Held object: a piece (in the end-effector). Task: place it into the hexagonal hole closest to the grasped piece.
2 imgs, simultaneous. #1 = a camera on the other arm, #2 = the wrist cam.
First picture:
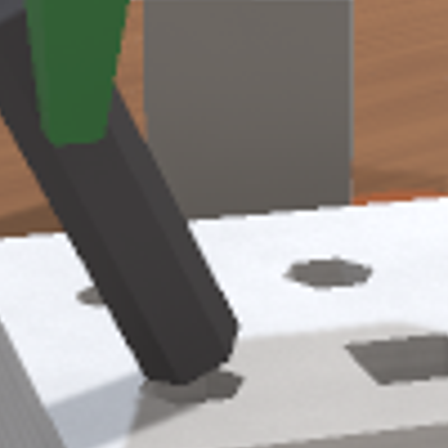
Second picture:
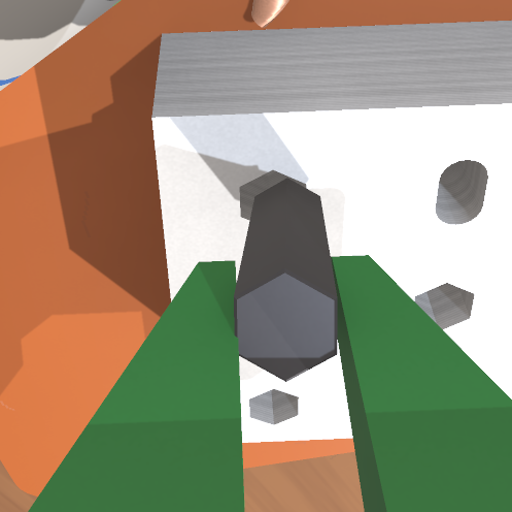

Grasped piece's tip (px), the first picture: (194, 354)
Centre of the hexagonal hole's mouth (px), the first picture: (192, 384)
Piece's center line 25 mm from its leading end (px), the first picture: (116, 208)
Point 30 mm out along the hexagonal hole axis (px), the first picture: (189, 170)
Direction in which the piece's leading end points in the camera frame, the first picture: [0.39, 0.80, 0.46]
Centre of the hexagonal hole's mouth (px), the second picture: (273, 200)
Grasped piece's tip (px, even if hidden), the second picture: (287, 214)
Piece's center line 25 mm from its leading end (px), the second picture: (287, 251)
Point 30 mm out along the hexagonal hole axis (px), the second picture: (285, 313)
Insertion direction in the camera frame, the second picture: [-0.03, -0.55, 0.84]
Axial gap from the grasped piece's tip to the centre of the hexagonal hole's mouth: 3.1 mm
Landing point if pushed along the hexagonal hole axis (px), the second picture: (286, 204)
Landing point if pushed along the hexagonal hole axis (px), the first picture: (194, 376)
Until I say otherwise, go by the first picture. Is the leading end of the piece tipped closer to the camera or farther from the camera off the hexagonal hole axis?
Farther
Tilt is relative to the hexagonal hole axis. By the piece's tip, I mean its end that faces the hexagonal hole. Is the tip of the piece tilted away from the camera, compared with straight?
Yes
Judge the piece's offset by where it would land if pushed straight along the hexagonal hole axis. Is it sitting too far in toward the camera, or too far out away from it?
Too far out away from it
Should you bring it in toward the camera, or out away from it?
In toward the camera
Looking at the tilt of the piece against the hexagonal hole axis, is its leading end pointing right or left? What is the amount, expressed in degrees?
23.4 degrees right
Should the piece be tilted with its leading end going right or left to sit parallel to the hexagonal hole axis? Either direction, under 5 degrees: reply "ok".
Left
